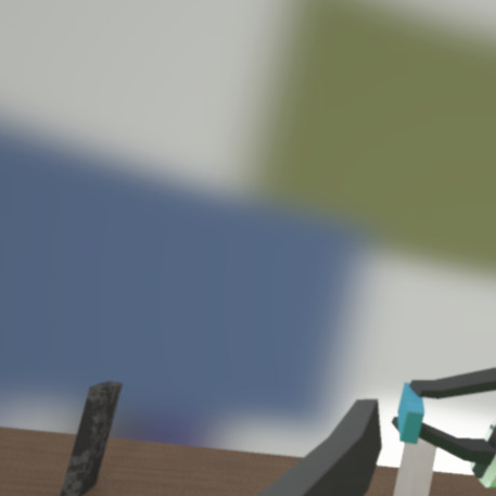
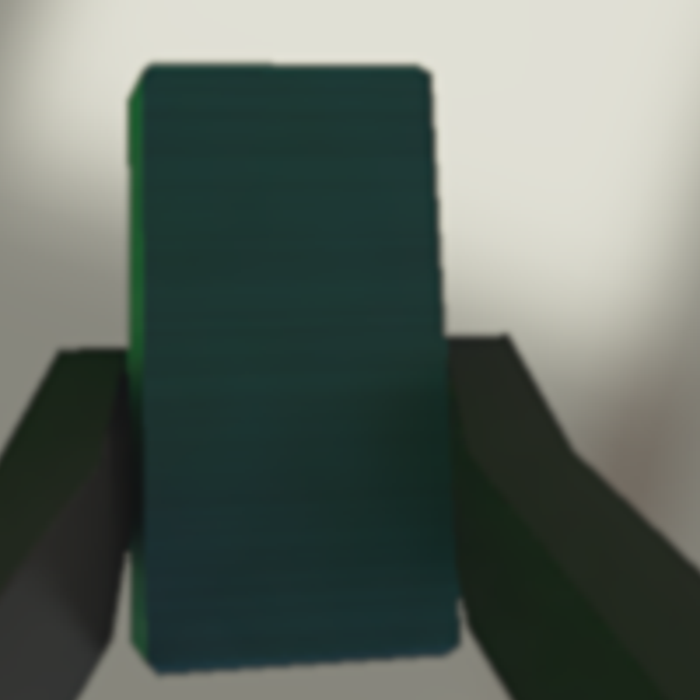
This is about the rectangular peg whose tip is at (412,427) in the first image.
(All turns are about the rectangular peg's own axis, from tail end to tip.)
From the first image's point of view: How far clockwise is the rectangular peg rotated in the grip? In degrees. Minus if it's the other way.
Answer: -12
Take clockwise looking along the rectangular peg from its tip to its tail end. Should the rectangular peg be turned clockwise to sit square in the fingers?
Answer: Yes
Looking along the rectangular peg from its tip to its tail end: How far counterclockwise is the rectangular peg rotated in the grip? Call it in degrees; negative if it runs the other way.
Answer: 12
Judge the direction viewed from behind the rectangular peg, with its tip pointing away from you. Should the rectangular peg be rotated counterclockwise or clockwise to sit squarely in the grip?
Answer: Counterclockwise
